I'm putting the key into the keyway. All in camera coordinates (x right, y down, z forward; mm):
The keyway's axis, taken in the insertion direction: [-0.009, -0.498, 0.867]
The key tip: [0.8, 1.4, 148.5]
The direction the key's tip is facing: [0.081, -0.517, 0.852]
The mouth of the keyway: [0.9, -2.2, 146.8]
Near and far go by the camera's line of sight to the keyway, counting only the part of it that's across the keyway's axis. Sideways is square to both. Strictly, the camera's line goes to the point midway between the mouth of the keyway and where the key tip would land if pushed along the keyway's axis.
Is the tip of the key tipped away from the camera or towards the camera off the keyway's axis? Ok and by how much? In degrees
Towards, 1.2°

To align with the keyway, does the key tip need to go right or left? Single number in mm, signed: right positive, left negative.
0.2

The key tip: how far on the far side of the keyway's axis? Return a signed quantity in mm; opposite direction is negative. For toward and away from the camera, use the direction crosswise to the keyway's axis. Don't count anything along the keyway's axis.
3.9

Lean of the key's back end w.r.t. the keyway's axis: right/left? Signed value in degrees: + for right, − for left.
-5.2
